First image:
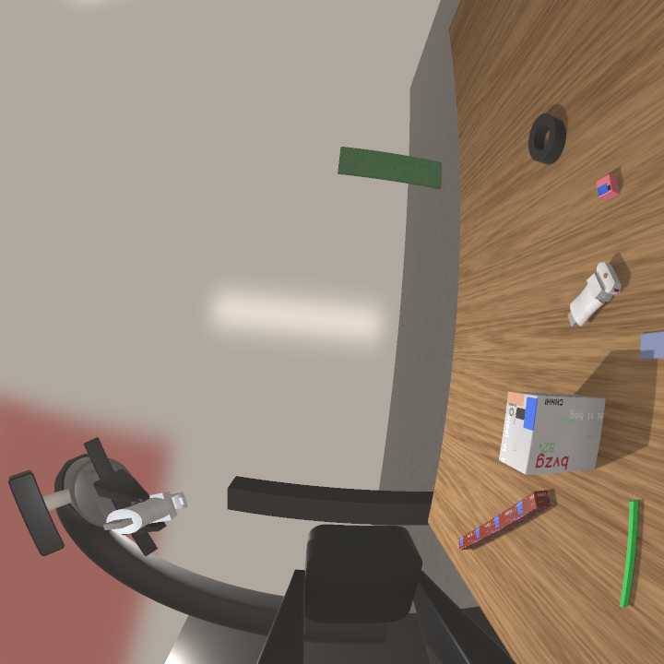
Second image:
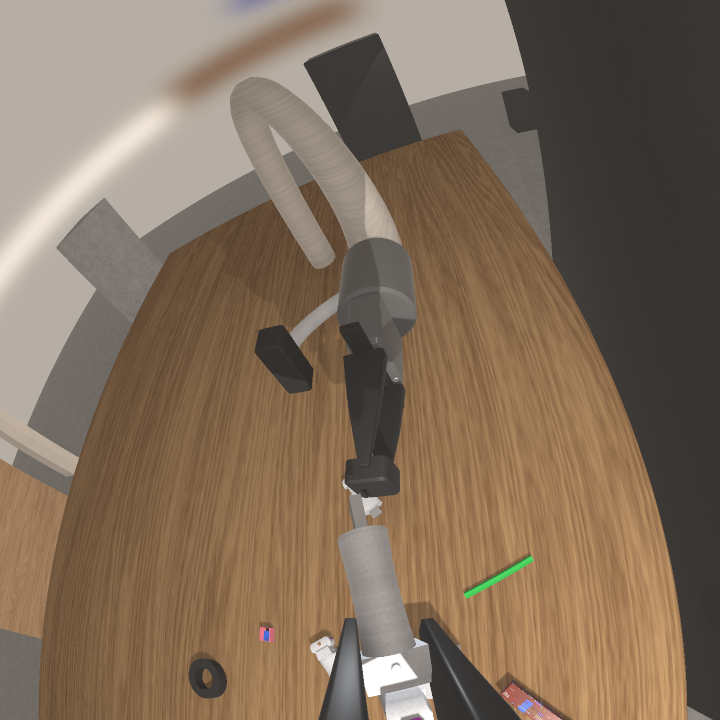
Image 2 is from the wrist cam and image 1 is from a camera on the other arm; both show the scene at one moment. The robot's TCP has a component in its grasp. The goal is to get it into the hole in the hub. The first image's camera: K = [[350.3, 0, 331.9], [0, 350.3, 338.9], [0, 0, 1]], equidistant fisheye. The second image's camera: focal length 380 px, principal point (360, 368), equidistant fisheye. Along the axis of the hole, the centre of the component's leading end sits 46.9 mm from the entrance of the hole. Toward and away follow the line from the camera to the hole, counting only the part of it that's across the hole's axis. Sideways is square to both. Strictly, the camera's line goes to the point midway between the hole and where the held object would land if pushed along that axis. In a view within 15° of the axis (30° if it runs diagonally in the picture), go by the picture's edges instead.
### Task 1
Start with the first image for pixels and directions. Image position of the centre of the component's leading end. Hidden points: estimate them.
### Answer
(111, 526)

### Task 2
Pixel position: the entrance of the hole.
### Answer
(371, 545)

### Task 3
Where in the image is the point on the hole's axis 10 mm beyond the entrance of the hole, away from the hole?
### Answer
(367, 529)

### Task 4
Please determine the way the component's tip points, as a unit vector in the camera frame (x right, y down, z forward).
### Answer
[-0.06, -0.20, -0.98]

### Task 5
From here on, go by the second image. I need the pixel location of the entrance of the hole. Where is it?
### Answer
(366, 492)

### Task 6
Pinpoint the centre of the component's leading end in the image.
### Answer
(354, 500)

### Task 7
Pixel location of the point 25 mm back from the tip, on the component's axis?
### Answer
(373, 583)

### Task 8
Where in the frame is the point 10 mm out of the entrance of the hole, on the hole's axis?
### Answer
(366, 507)

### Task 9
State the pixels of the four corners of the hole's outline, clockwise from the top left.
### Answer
(359, 489), (365, 489), (373, 495), (367, 496)

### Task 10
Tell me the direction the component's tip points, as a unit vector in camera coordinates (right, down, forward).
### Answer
[-0.21, -0.80, 0.57]

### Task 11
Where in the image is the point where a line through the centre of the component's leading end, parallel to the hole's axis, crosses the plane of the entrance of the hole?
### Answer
(360, 372)

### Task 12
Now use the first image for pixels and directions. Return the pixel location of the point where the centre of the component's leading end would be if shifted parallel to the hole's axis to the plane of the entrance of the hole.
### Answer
(63, 575)

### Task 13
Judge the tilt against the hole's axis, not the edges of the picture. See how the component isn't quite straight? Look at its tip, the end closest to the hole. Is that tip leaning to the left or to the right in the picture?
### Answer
Left

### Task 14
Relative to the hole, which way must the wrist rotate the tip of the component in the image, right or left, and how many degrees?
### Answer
Right, 11.7 degrees

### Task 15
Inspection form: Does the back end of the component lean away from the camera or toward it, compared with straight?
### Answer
The back end leans 8.2° away from the camera.

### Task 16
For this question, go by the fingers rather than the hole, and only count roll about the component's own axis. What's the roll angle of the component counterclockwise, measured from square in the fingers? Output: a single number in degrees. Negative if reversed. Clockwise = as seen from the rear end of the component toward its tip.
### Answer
4.1

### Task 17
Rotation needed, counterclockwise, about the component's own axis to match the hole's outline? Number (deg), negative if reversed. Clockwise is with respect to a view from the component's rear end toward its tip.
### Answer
23.2

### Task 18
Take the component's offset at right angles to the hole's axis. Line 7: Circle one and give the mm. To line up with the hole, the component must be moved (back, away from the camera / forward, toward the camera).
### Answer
Forward, toward the camera, 88 mm

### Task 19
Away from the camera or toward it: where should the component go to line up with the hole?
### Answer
Toward it

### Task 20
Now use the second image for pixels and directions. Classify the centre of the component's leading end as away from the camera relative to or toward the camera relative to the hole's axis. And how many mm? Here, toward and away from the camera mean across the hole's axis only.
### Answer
128 mm toward

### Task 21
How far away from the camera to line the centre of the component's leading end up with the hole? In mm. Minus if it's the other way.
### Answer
128
